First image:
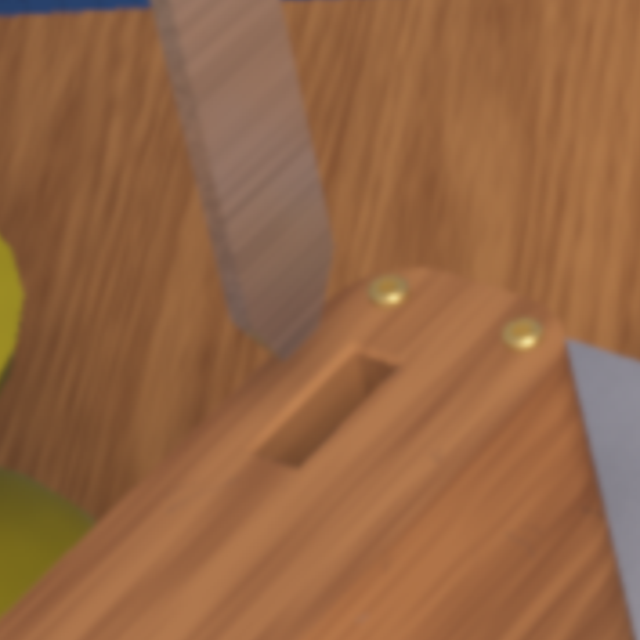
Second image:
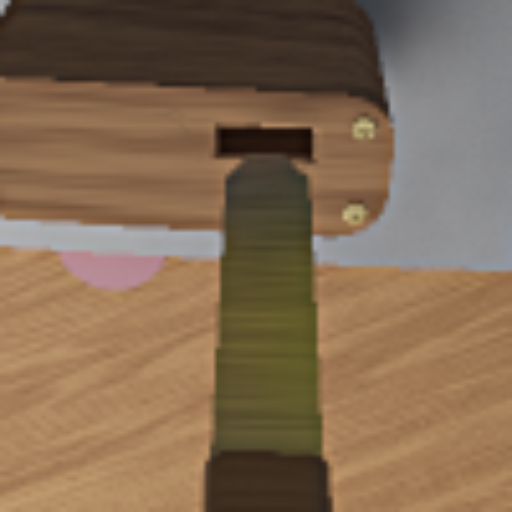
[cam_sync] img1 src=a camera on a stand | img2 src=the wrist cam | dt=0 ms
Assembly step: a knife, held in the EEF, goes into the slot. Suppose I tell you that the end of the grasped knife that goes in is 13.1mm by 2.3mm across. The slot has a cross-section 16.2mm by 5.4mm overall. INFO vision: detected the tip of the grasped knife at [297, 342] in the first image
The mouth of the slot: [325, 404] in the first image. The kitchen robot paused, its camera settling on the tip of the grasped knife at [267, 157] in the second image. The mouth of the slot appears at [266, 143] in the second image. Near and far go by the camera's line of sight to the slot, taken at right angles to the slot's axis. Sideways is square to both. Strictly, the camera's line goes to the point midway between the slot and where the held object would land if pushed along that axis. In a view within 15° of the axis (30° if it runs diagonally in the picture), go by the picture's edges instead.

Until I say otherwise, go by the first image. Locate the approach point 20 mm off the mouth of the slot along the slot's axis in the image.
[279, 253]
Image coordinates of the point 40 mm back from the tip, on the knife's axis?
[222, 24]
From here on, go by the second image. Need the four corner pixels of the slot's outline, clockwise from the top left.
[218, 126], [315, 131], [313, 159], [217, 154]
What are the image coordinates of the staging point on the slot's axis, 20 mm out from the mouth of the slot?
[265, 203]
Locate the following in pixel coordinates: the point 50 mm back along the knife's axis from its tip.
[267, 362]
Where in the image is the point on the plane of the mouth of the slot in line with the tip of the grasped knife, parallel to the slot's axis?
[267, 135]
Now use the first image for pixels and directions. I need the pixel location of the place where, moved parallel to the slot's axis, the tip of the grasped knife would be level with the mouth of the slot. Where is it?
[314, 398]
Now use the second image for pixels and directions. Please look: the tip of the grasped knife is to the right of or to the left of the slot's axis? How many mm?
Right, 0.2 mm
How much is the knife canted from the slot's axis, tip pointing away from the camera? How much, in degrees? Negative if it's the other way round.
-4
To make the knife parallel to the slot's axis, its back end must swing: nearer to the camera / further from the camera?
Nearer
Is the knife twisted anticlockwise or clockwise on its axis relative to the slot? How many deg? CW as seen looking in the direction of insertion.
Anticlockwise, 1°
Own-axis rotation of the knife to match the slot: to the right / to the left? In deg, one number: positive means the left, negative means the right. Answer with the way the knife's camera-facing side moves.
-1
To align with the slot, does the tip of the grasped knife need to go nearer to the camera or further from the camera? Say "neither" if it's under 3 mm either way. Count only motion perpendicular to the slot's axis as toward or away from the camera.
neither
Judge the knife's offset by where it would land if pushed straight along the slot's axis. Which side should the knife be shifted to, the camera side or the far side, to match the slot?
The far side, 1.4 mm.
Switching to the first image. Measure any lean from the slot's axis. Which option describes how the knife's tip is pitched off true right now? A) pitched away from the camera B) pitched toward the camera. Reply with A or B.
A
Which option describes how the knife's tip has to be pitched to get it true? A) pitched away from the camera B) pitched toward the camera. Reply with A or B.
B
